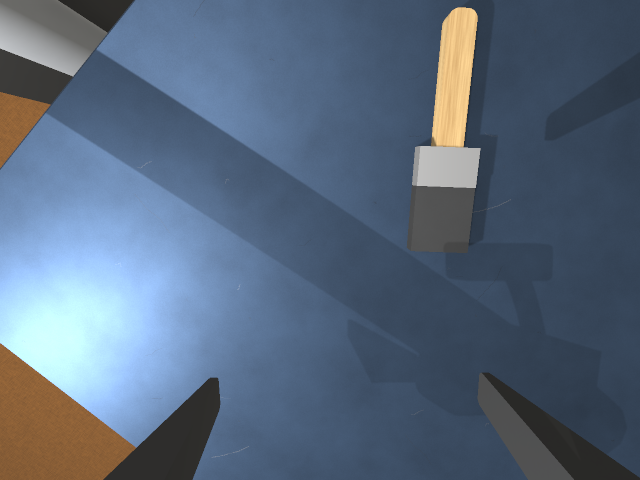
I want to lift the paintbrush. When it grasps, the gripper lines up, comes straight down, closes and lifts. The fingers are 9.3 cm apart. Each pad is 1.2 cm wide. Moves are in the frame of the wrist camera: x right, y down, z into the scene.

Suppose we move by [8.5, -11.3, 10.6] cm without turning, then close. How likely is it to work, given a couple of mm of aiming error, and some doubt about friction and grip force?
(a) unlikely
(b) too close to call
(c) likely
a

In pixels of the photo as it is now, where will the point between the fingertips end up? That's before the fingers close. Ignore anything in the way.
[467, 148]
